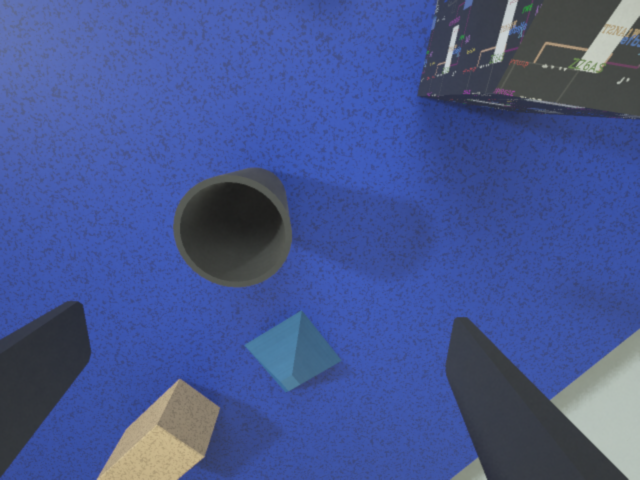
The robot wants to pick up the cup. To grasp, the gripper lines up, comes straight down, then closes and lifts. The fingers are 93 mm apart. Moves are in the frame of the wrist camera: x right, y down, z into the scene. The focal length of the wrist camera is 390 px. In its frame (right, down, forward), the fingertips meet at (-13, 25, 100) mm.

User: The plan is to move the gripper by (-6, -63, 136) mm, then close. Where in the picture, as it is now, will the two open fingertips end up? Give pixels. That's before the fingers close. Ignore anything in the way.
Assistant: (211, 172) and (365, 179)

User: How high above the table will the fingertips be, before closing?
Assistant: 40 mm

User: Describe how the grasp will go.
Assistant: A finger hits the cup on the way in.
